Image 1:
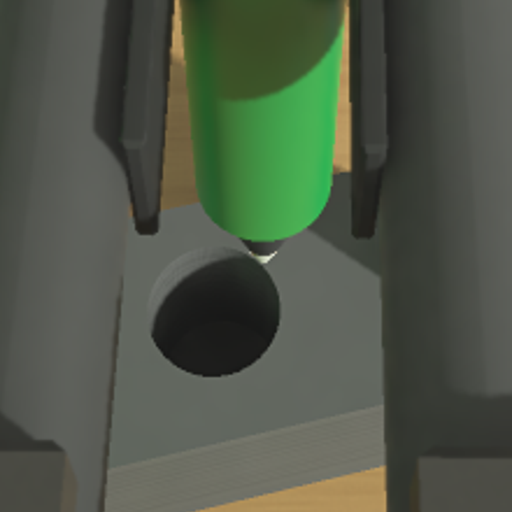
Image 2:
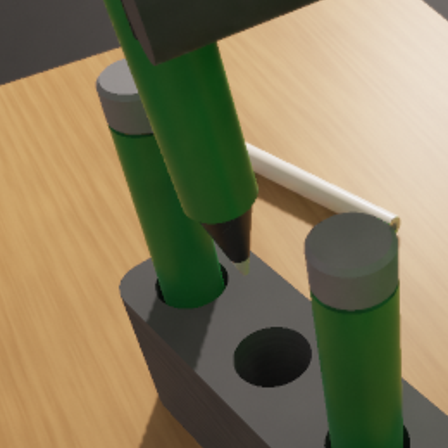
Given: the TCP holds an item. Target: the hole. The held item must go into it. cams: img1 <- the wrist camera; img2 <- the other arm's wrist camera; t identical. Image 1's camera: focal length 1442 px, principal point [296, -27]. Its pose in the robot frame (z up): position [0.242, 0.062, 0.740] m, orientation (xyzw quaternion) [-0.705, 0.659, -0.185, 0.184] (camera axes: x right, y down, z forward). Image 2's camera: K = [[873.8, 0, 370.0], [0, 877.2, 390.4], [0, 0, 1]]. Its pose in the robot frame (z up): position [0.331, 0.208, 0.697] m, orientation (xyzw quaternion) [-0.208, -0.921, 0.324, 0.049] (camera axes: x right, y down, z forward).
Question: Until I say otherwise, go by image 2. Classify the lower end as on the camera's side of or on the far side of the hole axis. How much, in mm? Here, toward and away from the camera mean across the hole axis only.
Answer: far side, 6.6 mm
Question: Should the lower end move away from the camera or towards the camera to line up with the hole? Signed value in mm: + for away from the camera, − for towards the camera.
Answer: -6.6
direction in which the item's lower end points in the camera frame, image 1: [-0.02, 0.57, 0.82]
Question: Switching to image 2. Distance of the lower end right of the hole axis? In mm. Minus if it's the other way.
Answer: -2.2
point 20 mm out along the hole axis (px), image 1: [209, 263]
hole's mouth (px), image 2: [272, 356]
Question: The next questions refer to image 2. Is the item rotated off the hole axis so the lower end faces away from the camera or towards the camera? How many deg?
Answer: away, 1°
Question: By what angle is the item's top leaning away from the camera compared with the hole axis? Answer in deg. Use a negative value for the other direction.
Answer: -1
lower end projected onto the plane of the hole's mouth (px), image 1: [263, 307]
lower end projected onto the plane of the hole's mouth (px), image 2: [259, 337]
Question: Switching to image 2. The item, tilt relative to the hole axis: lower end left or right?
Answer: right
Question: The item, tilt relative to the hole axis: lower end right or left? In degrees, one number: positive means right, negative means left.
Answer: 4
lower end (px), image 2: [245, 273]
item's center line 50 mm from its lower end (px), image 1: [262, 50]
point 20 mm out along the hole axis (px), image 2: [260, 296]
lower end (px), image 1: [263, 257]
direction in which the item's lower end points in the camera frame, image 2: [0.11, 0.58, 0.80]
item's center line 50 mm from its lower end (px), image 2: [179, 74]
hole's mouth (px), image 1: [214, 310]
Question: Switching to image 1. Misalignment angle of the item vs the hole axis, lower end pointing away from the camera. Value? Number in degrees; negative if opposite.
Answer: -5
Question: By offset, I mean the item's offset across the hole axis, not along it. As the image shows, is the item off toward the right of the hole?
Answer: Yes
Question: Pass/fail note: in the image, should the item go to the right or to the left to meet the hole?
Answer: To the left
